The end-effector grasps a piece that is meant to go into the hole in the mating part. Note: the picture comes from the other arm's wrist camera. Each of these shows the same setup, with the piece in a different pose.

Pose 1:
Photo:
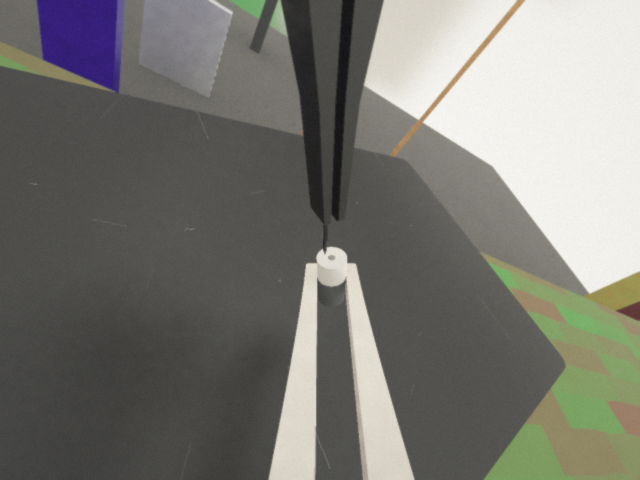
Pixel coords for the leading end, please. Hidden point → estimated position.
(324,254)
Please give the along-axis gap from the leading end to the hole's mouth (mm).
2

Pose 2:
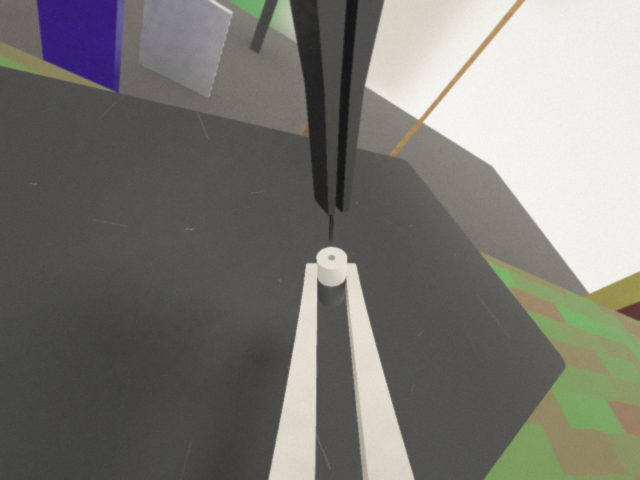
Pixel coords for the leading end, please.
(330,244)
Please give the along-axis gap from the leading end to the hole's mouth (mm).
4

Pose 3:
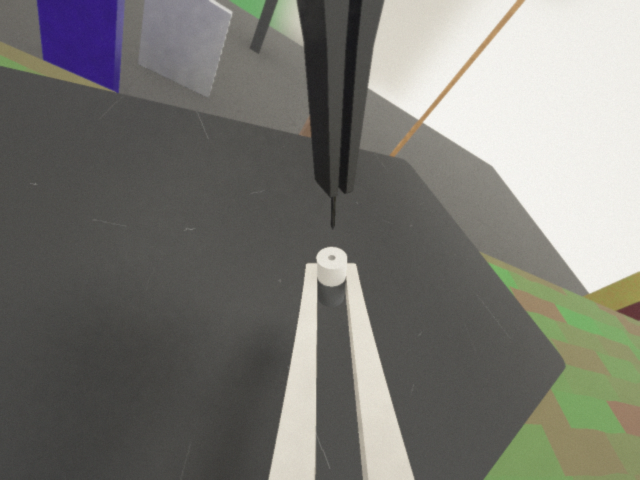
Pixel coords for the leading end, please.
(332,230)
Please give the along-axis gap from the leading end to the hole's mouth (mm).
19

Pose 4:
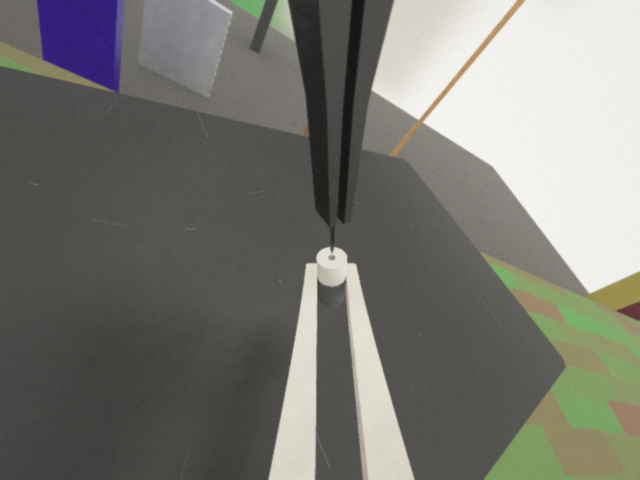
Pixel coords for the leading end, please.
(331,253)
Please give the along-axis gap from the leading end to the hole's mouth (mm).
3

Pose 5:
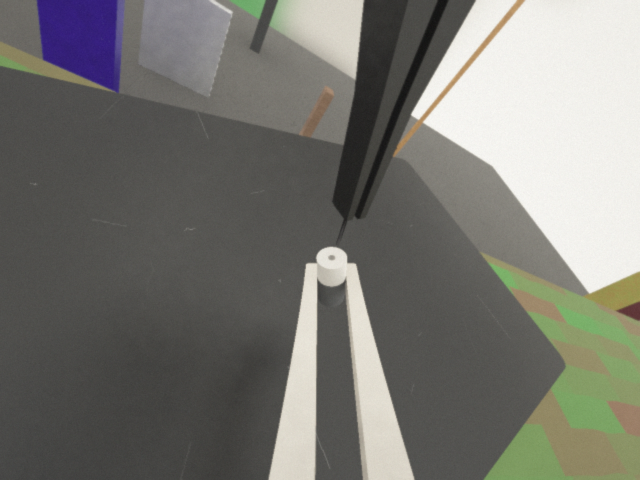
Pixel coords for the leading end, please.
(337,246)
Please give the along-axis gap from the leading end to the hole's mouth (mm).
0

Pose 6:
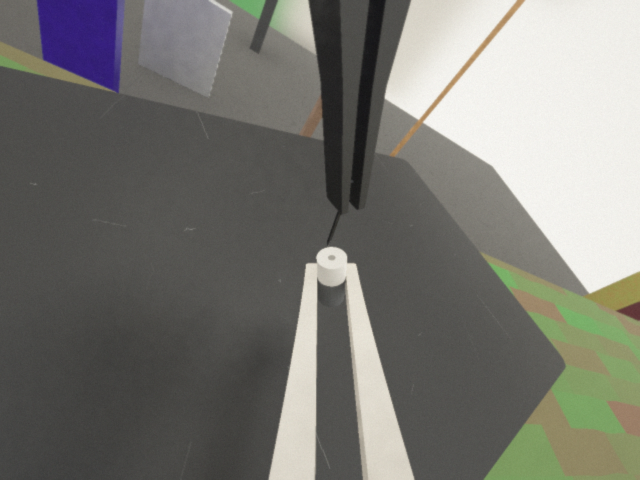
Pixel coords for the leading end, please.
(327,246)
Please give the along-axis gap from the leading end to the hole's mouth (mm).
7

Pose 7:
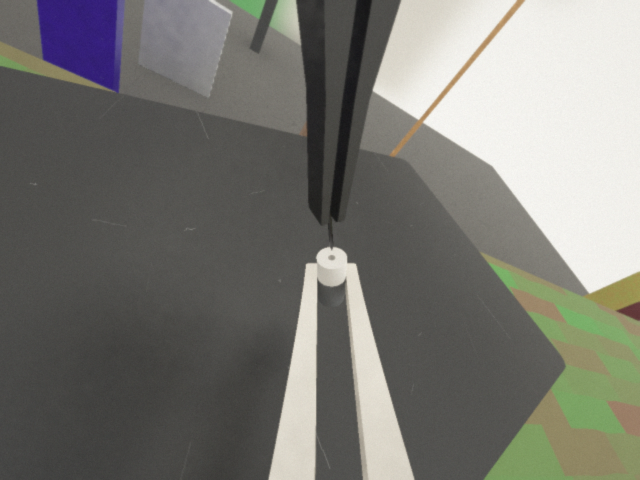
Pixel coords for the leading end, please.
(331,250)
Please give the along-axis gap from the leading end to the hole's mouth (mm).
4

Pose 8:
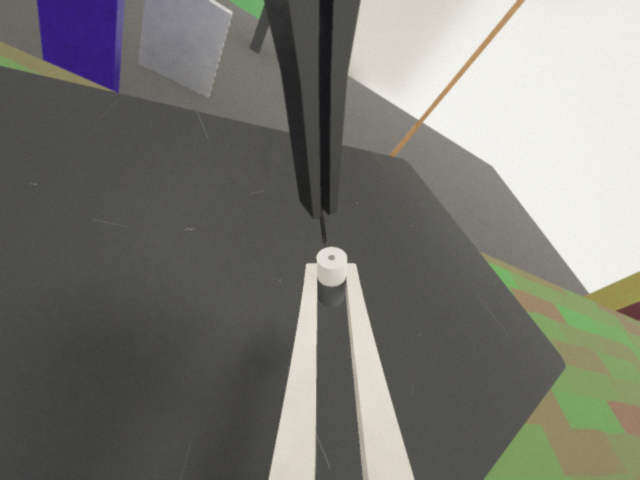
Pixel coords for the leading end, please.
(325,246)
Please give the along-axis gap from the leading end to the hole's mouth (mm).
11
